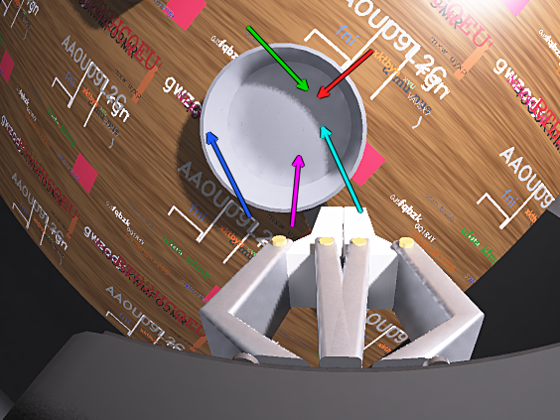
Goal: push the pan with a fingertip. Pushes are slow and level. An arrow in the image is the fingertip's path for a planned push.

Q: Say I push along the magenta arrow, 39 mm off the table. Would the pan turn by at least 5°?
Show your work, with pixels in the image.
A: The push goes from [292, 225] to [299, 157].
In the image, it goes mostly up.
The center of mass is at [288, 134]. Projected to the push's height, it's at [283, 137].
The push's line passes right of the center of mass.
Pushing up, right of the center of mass, turns it counterclockwise.
Answer: Yes
